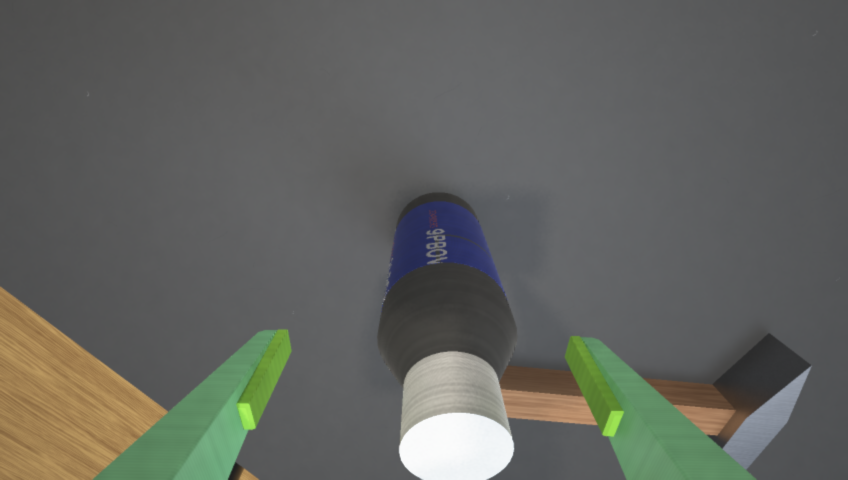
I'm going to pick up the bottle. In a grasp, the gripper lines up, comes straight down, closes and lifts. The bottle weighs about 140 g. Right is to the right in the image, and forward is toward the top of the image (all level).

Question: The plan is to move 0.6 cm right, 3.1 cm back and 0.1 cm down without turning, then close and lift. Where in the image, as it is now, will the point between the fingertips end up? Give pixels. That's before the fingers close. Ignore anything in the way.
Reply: (451, 429)

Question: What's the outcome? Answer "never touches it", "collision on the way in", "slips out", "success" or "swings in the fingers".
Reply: success

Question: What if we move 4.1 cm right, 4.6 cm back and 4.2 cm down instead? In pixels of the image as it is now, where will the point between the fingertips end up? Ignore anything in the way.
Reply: (530, 357)

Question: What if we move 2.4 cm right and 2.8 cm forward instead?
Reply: (554, 229)

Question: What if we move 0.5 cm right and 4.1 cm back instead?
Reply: (446, 455)

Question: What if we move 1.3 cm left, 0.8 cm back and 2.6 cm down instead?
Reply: (386, 303)

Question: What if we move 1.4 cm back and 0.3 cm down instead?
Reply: (428, 377)

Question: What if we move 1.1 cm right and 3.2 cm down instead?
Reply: (464, 270)

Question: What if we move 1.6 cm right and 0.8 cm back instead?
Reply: (496, 367)
